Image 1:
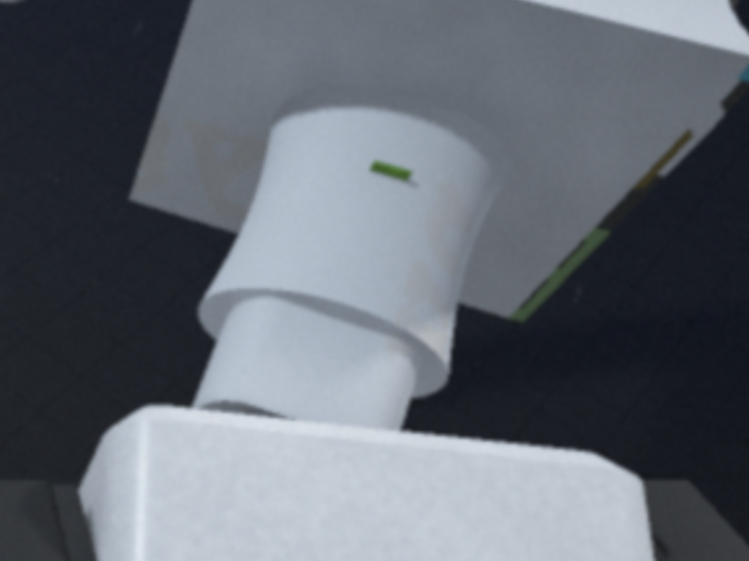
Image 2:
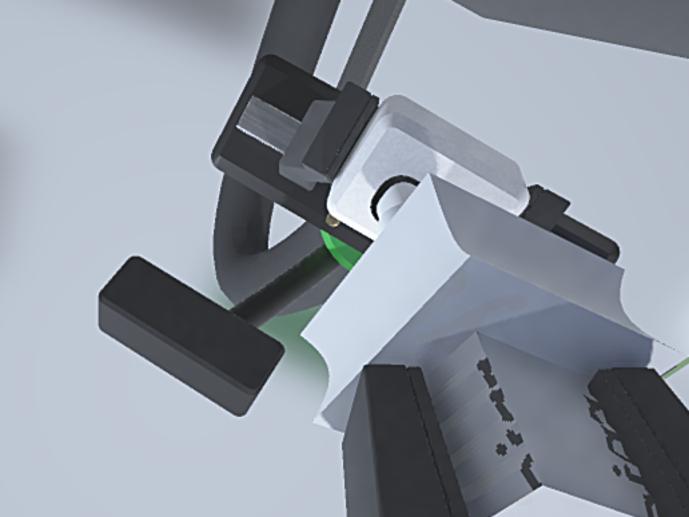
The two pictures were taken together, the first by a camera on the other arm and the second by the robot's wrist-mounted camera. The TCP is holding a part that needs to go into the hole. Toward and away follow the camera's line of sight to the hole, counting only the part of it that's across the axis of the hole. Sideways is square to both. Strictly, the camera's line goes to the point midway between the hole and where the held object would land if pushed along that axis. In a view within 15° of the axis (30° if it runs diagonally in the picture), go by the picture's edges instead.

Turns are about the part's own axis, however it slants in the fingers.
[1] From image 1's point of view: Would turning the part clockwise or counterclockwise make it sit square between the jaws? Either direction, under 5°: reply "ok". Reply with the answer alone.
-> clockwise

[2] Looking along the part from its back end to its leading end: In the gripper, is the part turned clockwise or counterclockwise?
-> clockwise
